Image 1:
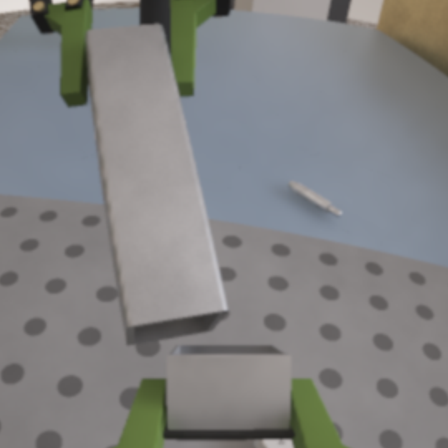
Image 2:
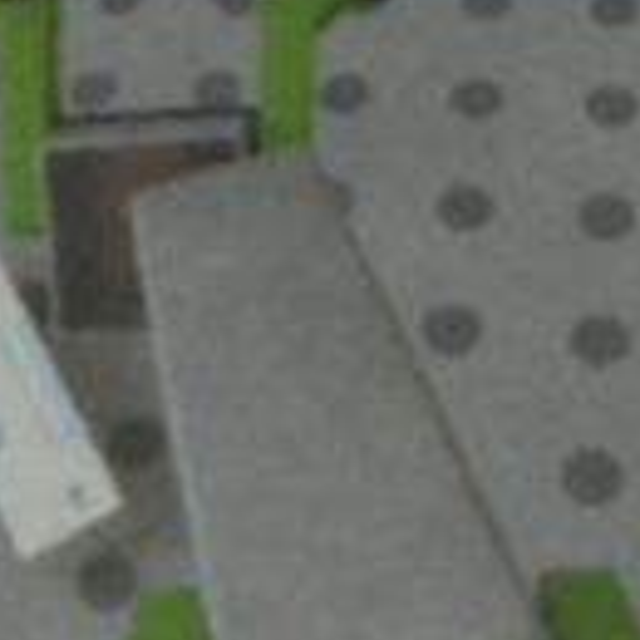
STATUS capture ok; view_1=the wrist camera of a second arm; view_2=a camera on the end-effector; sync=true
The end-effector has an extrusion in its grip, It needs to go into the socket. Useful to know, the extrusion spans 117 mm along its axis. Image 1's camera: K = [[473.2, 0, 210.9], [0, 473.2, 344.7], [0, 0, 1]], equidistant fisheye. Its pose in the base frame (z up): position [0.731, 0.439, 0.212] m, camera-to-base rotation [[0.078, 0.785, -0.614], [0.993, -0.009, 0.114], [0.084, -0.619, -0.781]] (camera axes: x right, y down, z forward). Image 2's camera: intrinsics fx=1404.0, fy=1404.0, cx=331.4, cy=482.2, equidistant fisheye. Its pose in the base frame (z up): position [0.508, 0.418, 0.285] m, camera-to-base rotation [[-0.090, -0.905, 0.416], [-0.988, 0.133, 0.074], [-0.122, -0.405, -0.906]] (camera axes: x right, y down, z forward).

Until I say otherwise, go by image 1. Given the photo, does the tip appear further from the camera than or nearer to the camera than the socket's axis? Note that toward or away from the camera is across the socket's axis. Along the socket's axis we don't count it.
further

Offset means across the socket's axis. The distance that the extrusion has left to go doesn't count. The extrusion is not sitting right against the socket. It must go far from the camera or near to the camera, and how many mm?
Near to the camera, by 1 mm.

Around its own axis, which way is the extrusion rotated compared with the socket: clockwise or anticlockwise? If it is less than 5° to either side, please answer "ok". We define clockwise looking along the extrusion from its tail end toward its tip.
anticlockwise

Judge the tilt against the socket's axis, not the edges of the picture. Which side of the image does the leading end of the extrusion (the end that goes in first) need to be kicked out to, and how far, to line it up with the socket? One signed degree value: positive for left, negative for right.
11°

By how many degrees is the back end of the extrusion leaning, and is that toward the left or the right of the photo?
11°, toward the left.

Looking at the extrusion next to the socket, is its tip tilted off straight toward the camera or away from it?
Its tip is tilted off toward the camera.

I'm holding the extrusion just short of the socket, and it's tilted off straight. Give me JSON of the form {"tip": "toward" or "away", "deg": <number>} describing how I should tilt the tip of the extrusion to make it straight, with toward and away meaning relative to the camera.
{"tip": "away", "deg": 14}

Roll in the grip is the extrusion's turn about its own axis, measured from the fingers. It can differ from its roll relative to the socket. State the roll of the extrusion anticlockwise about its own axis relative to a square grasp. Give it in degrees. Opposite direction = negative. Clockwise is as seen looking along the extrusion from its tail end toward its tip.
+11
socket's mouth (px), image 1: (227, 349)
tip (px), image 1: (173, 329)
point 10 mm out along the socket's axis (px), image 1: (227, 316)
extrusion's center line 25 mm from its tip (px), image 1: (159, 255)
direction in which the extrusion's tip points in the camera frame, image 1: [0.20, 0.97, -0.14]
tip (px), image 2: (241, 249)
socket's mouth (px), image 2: (145, 239)
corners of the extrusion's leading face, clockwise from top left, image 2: (125, 195), (310, 140), (350, 301), (177, 353)
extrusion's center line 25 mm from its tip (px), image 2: (266, 323)
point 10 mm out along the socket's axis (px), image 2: (136, 253)
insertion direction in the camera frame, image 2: [0.02, -0.39, 0.92]
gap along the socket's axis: 6 mm
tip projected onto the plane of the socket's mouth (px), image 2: (244, 241)
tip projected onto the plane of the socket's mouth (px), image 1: (174, 348)

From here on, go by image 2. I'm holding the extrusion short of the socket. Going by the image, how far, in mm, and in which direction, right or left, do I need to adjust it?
17 mm, left

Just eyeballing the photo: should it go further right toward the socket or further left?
It should go further left.
